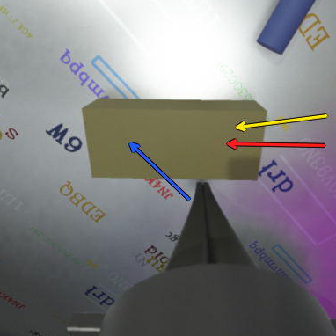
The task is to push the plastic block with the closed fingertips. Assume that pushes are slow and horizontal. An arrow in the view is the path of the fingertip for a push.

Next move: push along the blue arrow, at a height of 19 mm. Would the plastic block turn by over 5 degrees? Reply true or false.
true
